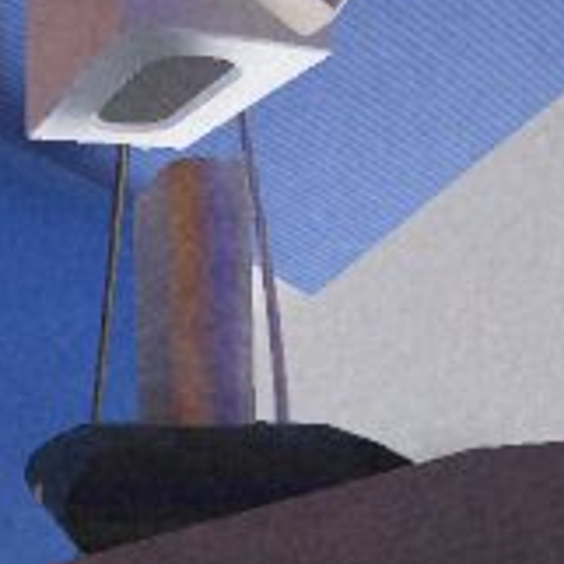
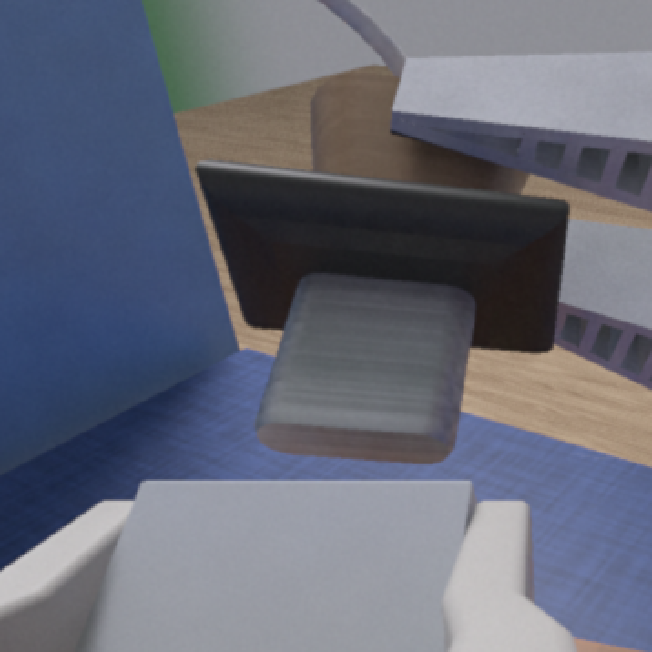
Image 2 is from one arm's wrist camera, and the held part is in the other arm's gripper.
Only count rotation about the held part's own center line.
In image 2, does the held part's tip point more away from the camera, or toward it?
toward
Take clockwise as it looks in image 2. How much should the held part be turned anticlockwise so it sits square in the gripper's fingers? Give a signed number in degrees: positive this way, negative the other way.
-8.3
